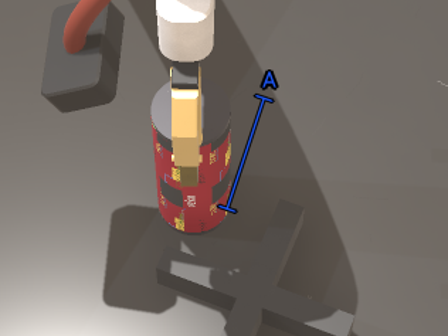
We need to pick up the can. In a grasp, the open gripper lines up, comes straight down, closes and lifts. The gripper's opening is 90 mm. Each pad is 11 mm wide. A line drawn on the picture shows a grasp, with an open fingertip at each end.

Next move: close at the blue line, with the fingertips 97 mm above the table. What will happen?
The fingers miss it, and close on air.
